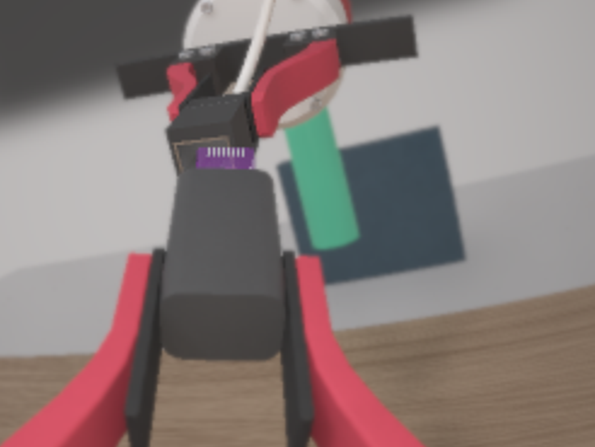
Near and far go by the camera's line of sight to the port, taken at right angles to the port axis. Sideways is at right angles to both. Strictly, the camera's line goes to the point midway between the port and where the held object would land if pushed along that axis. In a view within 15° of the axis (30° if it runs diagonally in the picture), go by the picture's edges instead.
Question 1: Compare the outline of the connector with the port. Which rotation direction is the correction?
Counterclockwise

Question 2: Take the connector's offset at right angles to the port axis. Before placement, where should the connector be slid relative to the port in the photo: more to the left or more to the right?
It should be slid more to the left.

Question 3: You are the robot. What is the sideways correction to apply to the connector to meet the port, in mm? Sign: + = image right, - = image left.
-4.7 mm

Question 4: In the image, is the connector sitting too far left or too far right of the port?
Right

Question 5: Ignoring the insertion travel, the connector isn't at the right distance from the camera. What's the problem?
It's too close to the camera.

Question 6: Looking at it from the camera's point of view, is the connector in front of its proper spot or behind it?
front

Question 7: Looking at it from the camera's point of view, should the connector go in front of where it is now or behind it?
behind

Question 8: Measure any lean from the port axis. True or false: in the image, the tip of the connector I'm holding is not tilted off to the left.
False

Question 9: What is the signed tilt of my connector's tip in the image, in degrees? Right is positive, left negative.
-12.4°

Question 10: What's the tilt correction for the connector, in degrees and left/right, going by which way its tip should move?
12.4° right
